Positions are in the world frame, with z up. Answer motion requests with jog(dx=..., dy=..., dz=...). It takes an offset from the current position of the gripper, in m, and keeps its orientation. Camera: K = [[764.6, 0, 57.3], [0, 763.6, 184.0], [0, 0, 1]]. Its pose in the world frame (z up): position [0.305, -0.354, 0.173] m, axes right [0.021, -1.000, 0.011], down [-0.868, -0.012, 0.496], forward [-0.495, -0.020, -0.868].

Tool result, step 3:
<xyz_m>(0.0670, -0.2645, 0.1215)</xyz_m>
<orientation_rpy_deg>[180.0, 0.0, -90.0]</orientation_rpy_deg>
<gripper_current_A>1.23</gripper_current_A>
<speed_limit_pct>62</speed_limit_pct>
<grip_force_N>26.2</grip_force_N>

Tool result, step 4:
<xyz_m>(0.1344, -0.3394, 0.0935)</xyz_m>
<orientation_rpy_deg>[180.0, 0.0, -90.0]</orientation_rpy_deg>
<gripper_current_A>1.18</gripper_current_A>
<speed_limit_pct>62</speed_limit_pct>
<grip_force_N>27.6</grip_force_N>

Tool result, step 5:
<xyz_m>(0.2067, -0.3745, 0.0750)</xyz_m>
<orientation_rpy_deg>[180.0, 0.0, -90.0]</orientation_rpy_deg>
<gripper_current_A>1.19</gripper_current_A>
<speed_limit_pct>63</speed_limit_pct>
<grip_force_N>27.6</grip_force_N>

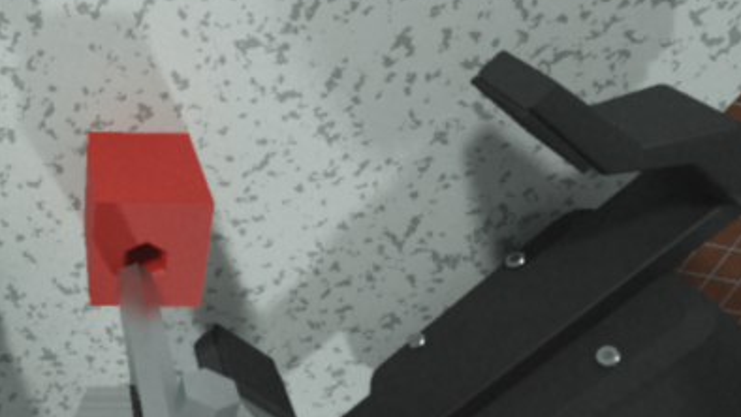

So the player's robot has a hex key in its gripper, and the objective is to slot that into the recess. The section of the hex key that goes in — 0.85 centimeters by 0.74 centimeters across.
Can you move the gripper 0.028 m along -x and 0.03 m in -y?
jog(dx=-0.0280, dy=-0.0300, dz=0.0000)
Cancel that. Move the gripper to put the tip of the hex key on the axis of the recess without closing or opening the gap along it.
jog(dx=0.0033, dy=-0.0025, dz=0.0000)
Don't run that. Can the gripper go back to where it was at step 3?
jog(dx=-0.1397, dy=0.1100, dz=0.0465)
